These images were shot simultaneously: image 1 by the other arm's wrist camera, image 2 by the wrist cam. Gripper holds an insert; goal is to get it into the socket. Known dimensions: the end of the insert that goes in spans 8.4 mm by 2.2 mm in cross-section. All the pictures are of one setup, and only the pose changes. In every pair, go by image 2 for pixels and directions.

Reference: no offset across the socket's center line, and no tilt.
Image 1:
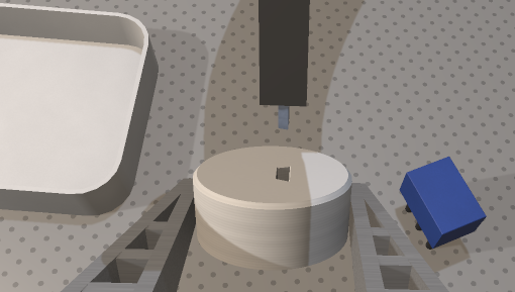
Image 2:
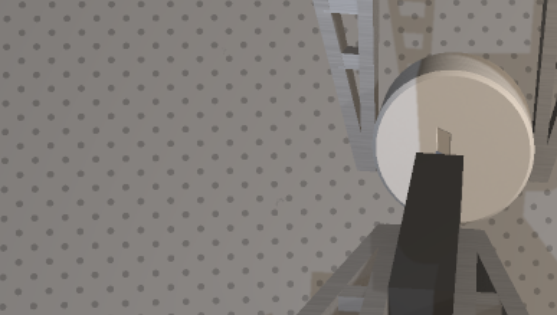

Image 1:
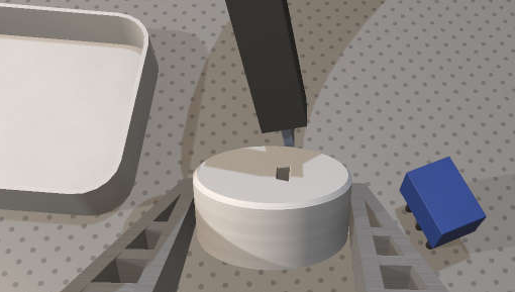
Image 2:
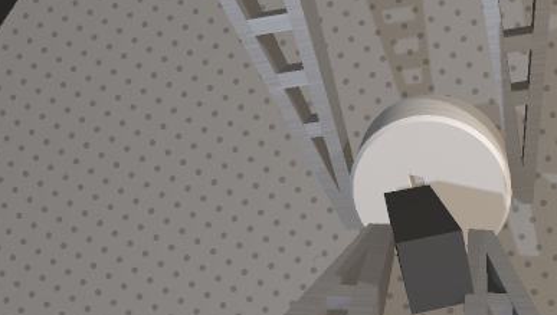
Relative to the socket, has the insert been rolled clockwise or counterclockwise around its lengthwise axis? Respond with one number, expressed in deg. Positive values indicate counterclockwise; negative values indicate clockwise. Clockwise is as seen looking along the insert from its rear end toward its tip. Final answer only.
-1
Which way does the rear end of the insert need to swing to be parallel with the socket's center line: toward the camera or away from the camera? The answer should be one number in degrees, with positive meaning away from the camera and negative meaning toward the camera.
18
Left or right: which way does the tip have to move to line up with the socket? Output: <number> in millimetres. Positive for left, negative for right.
-1
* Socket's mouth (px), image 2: (419, 193)

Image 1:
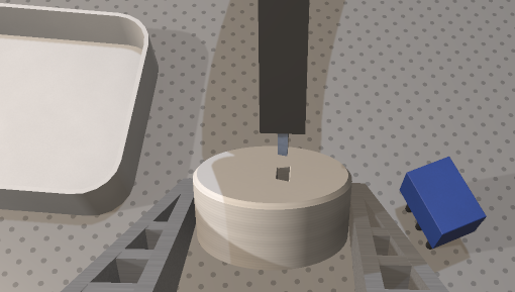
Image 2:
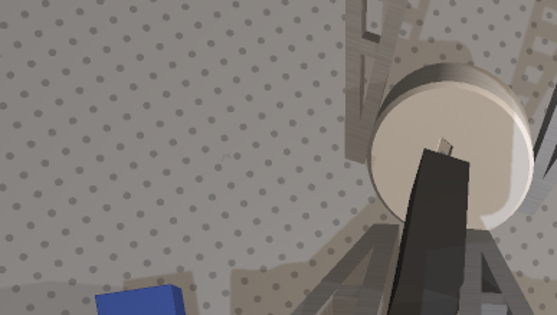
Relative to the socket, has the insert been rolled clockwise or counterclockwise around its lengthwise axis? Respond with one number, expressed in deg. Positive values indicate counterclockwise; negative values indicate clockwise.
0
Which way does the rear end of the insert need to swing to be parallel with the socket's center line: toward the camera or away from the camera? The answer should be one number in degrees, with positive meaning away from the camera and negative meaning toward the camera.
0
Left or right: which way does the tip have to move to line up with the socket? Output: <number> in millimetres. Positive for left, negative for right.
0
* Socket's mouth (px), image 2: (441, 159)
